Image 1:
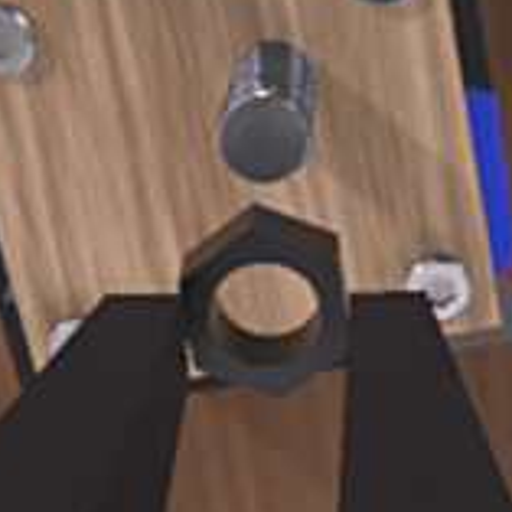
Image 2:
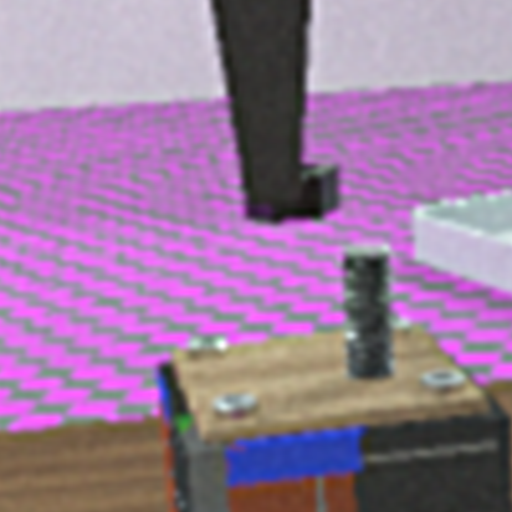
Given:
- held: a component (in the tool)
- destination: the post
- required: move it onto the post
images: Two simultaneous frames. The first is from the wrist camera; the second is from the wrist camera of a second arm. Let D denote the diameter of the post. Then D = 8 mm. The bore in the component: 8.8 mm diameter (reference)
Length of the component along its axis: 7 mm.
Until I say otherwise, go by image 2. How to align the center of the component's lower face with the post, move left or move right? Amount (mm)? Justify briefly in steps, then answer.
Leading end at (292, 214), post at (365, 247)
Gap along the axis ≈ 5.9 mm
Pushed straight on, it lands at (294, 253)
Its miss has a component of 70.8 px left
Scale that way ≈ 6.66 px/mm
Offset = 70.8 / 6.66 = 10.6 mm
Answer: right, 10.6 mm
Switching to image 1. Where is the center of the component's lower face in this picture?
(268, 285)
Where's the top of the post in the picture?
(263, 140)
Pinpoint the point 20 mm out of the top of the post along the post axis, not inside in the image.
(248, 217)
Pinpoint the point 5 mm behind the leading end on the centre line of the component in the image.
(266, 307)
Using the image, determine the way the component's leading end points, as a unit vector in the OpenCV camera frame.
[-0.01, -0.42, 0.91]
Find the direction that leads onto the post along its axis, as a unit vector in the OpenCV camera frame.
[-0.01, -0.42, 0.91]
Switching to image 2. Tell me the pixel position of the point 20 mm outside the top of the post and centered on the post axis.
(360, 113)
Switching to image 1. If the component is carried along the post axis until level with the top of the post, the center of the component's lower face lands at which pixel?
(272, 261)
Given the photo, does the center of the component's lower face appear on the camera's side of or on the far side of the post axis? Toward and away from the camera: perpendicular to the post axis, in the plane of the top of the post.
far side
